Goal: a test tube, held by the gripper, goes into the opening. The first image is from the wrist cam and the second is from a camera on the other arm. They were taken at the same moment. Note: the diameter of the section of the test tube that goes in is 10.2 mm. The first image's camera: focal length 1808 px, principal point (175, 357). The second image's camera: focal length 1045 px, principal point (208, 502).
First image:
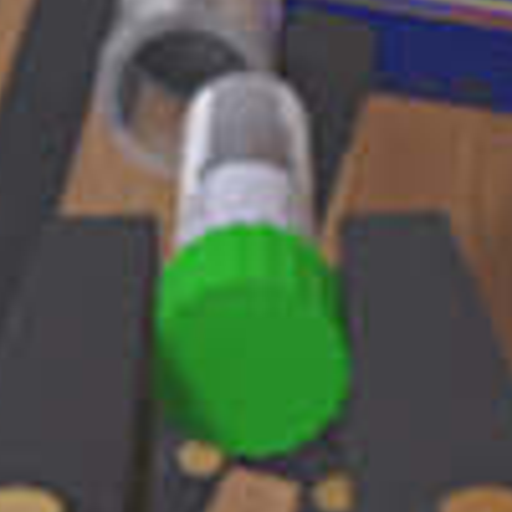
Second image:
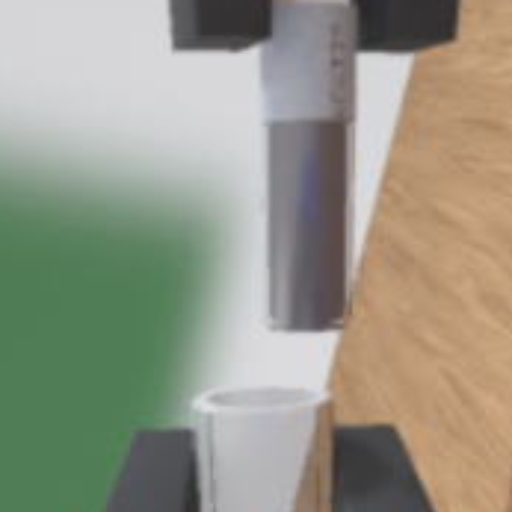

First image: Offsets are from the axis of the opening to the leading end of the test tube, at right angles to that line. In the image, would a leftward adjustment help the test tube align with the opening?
Yes
